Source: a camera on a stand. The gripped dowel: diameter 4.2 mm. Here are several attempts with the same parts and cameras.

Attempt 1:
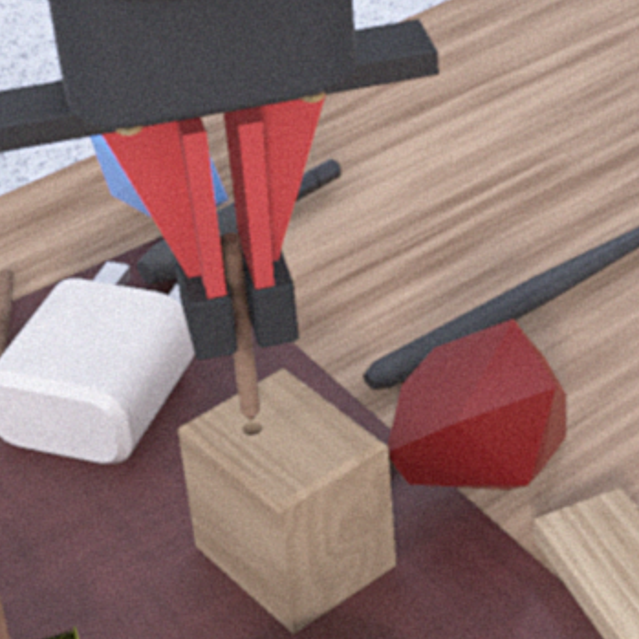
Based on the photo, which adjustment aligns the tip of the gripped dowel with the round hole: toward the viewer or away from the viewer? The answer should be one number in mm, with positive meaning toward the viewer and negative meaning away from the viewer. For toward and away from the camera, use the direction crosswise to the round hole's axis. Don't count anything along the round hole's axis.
0.0
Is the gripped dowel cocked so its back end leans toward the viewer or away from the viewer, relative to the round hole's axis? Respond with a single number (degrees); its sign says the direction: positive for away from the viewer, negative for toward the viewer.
0

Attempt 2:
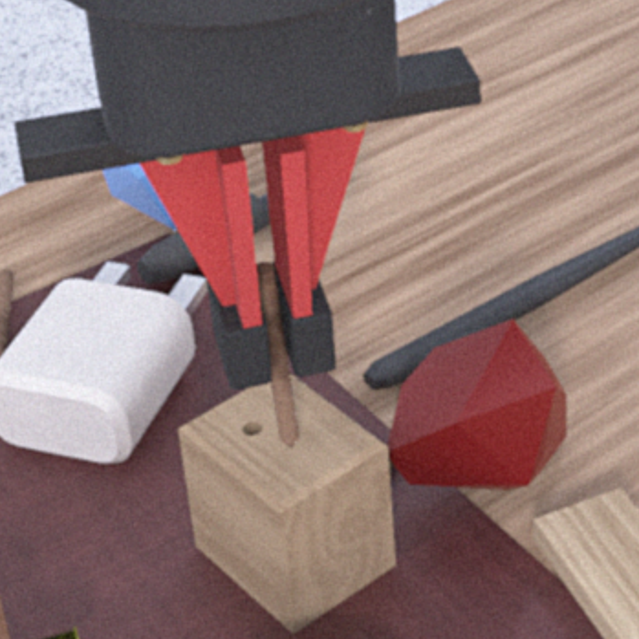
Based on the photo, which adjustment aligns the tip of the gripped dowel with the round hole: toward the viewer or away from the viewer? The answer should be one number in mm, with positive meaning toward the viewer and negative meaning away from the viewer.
-7.2
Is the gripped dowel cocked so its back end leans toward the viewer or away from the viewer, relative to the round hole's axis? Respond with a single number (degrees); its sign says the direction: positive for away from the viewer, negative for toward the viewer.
0

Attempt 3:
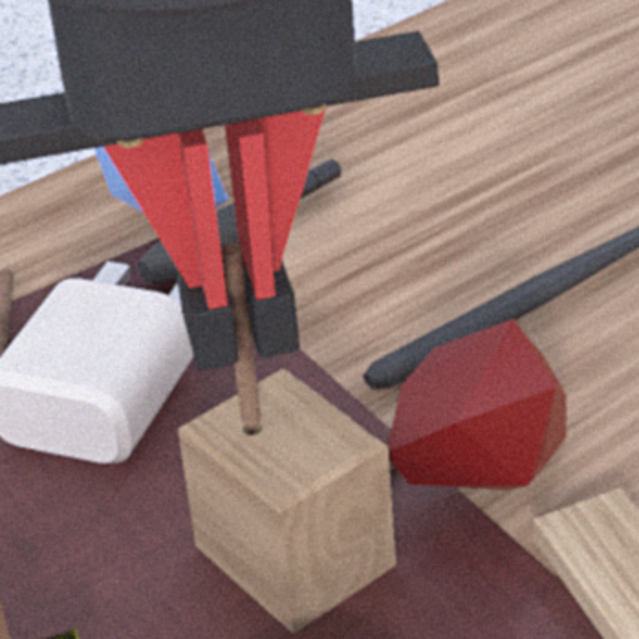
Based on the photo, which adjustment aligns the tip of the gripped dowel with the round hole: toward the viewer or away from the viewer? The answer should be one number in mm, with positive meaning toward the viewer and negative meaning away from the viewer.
0.0
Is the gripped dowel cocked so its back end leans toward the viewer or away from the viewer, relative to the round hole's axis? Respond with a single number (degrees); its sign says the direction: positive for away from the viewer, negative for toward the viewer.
0

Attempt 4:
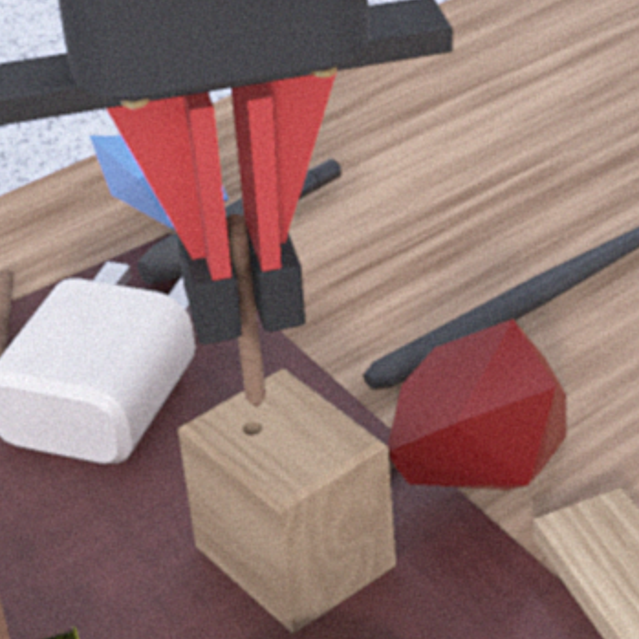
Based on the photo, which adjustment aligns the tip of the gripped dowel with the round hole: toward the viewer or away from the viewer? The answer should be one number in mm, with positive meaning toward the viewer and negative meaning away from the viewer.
-5.9
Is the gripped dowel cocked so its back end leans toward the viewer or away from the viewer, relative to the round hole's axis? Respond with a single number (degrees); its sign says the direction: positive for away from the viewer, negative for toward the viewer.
0

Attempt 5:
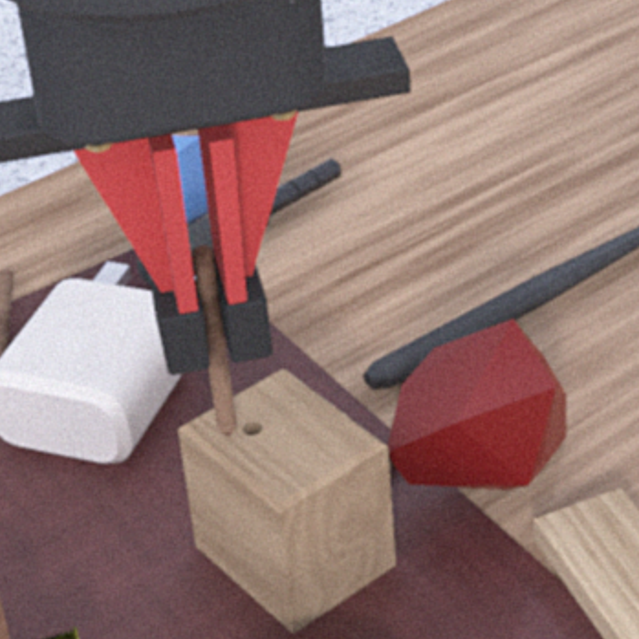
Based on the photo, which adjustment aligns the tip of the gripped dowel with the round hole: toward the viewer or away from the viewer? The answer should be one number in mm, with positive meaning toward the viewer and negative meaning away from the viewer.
-1.3
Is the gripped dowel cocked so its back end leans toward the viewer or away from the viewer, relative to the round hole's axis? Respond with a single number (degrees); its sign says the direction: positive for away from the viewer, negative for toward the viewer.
2

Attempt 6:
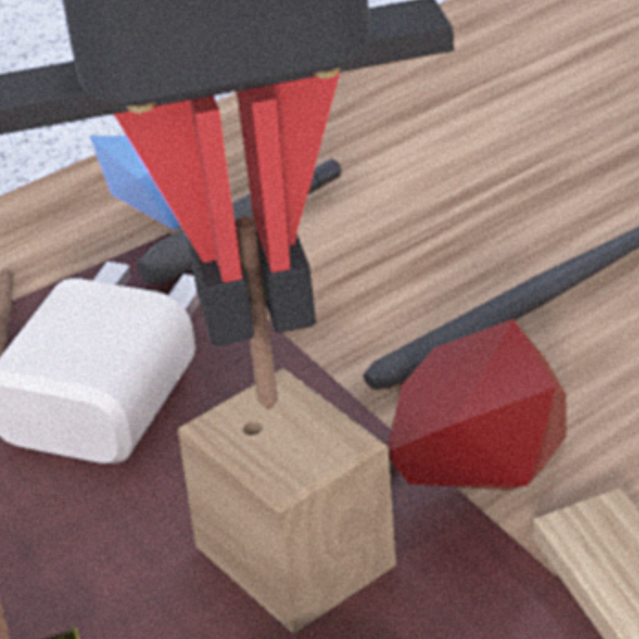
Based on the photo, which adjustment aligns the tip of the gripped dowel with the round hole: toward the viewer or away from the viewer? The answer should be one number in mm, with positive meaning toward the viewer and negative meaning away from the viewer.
-3.5
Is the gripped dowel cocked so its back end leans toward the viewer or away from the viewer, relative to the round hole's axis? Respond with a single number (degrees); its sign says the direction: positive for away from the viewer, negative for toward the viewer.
1

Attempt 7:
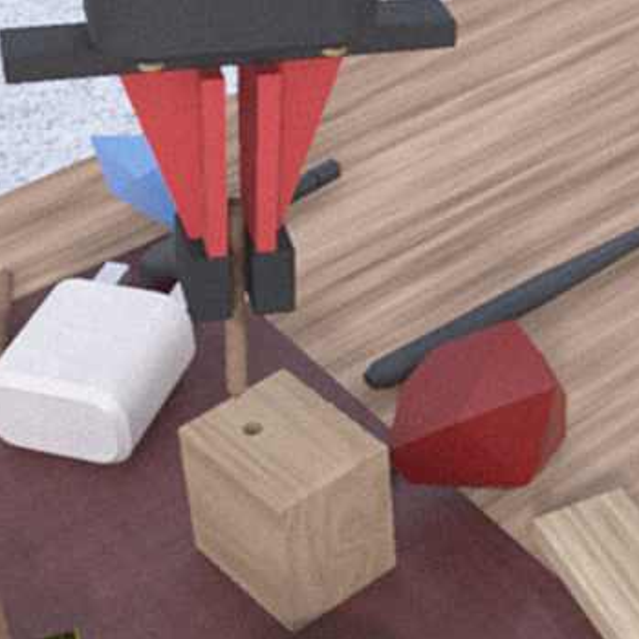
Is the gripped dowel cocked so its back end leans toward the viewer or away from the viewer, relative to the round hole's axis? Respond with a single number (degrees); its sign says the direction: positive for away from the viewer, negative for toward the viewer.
5

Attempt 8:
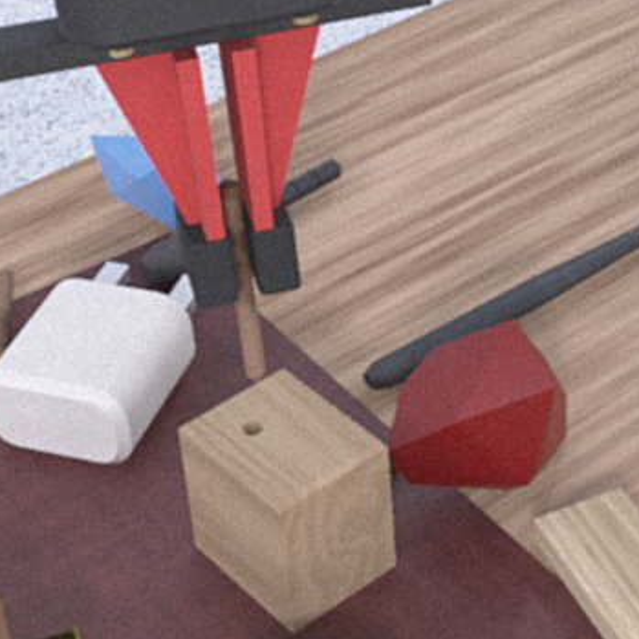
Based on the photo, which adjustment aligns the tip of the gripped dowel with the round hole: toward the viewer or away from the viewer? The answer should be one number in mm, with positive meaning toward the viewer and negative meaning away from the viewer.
-0.6
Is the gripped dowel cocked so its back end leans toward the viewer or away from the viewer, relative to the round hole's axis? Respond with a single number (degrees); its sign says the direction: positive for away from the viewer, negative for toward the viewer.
6
